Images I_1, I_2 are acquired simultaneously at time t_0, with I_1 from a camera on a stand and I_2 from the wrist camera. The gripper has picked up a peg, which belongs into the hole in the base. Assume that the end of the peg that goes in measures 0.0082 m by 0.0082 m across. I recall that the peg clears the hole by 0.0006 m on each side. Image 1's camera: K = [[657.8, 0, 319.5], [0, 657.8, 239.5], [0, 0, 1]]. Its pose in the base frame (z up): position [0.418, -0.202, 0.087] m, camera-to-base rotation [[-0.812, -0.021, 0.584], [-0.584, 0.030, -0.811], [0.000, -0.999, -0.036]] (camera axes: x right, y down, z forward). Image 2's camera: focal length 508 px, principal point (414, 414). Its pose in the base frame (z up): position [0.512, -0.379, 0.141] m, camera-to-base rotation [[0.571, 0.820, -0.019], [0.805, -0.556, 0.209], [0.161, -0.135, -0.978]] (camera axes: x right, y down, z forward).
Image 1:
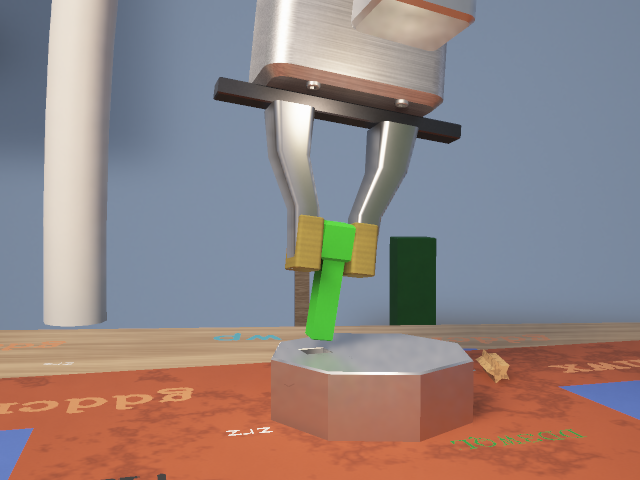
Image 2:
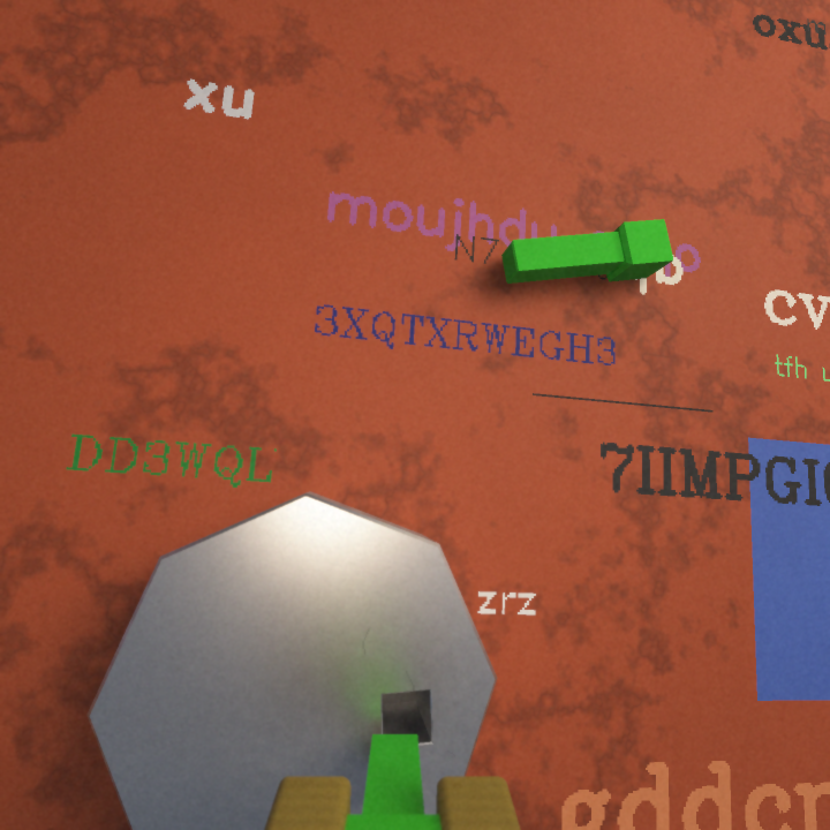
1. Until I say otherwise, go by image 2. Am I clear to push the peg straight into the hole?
Not yet. Swing the peg's tail end 6 degrees right and 7 degrees to the far side, pivoting on its leading end. Twist it 3 degrees counterclockwise, as seen from its tail end. Move the peg 4 mm right and 4 mm to the near side. Then guide it straight in.
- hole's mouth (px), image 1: (315, 350)
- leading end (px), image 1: (318, 337)
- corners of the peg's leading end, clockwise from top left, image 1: (306, 334), (324, 335), (330, 341), (311, 339)
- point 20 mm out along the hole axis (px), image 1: (315, 295)
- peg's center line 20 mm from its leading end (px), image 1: (326, 284)
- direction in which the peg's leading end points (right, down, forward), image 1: [-0.15, 0.99, 0.07]
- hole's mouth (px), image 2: (407, 718)
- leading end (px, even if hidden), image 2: (394, 758)
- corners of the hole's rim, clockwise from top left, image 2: (382, 695), (430, 690), (431, 742), (383, 747)
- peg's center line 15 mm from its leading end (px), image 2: (393, 801)
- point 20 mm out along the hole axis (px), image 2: (426, 778)
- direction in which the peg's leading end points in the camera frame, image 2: [-0.03, 0.22, 0.97]
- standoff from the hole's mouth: 4 mm
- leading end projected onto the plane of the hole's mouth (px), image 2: (392, 748)
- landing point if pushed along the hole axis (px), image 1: (318, 347)
